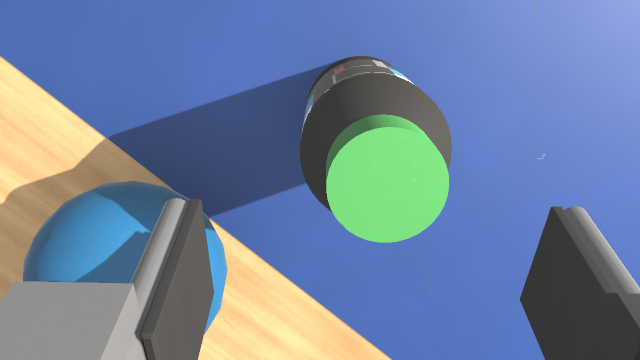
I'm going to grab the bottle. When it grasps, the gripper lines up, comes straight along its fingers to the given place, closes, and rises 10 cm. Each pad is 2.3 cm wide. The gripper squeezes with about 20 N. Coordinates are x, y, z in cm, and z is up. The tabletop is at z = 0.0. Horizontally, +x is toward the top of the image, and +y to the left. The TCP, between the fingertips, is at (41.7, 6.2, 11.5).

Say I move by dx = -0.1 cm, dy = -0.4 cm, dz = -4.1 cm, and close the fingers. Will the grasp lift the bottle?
Yes

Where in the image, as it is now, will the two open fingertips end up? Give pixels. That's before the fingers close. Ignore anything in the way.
(258, 181) and (488, 186)

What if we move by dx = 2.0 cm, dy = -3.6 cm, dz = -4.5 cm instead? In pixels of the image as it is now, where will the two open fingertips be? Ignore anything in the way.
(380, 98) and (614, 103)

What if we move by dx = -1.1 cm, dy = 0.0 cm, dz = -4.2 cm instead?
(244, 216) and (466, 221)

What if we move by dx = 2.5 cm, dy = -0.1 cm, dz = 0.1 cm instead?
(204, 117) and (565, 125)
